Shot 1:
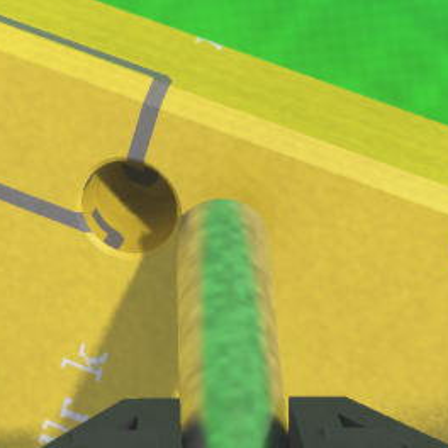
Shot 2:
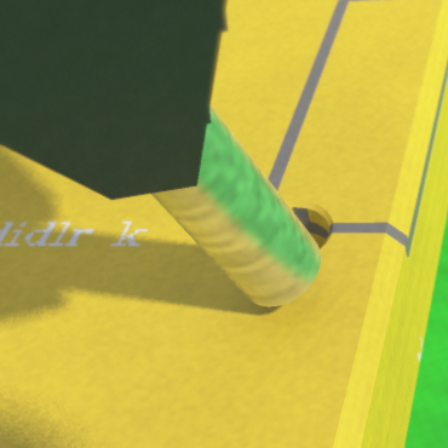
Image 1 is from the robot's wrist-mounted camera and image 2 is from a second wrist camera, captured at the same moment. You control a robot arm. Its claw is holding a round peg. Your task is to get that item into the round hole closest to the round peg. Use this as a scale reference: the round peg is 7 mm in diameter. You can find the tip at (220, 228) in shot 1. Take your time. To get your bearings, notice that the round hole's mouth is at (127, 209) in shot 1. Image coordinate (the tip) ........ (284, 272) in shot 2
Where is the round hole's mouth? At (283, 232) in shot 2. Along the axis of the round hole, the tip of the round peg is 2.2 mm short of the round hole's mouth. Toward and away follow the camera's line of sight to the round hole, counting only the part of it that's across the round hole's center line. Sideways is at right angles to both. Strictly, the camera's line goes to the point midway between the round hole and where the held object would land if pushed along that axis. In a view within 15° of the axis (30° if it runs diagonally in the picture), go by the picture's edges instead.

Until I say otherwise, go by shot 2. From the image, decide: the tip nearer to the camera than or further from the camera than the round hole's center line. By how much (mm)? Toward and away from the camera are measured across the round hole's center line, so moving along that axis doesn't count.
nearer, 8.0 mm
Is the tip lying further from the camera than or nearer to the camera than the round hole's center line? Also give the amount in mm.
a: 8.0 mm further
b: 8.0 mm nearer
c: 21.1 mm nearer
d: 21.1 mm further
b
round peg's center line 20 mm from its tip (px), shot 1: (233, 425)
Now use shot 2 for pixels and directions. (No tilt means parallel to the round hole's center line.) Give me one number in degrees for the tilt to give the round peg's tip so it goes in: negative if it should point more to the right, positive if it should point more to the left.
+16°
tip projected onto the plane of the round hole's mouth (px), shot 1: (226, 217)
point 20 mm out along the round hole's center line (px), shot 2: (231, 27)
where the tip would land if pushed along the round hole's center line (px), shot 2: (289, 293)
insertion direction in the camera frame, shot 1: [0.25, -0.22, 0.94]
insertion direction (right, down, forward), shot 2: [0.16, 0.76, 0.63]
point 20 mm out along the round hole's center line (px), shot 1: (49, 326)
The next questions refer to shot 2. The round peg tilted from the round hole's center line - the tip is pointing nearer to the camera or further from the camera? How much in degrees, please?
further, 13 deg
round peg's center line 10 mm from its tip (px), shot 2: (226, 204)
